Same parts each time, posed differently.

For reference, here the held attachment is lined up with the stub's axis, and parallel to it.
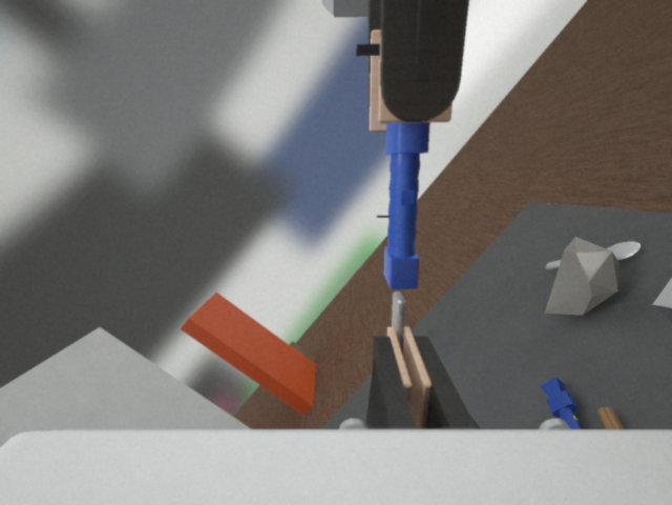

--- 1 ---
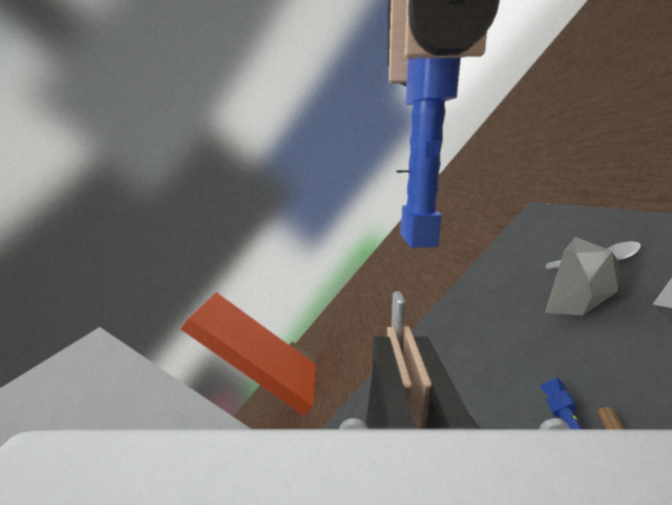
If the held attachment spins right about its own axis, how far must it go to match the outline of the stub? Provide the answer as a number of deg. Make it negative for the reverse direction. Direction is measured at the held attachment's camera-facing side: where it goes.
-2

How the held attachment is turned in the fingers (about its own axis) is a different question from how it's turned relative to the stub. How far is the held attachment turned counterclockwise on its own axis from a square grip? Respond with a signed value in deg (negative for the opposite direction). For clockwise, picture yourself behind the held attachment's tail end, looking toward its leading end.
2

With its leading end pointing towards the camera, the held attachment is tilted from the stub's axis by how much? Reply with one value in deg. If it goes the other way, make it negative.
-5

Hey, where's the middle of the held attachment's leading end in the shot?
(418, 240)

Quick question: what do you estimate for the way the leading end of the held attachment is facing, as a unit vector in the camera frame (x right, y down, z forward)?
[0.02, 0.94, 0.34]

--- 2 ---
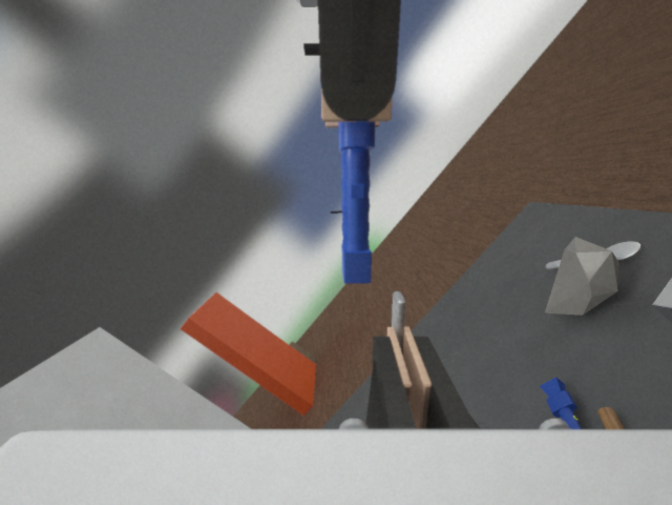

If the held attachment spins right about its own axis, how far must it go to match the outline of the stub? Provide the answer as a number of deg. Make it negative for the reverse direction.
-2

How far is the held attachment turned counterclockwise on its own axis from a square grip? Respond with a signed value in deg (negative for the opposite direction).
2

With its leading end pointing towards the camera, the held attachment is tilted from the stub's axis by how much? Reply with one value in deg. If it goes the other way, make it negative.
3

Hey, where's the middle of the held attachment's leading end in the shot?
(355, 277)

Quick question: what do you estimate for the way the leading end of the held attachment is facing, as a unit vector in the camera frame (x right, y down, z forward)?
[0.02, 0.97, 0.22]
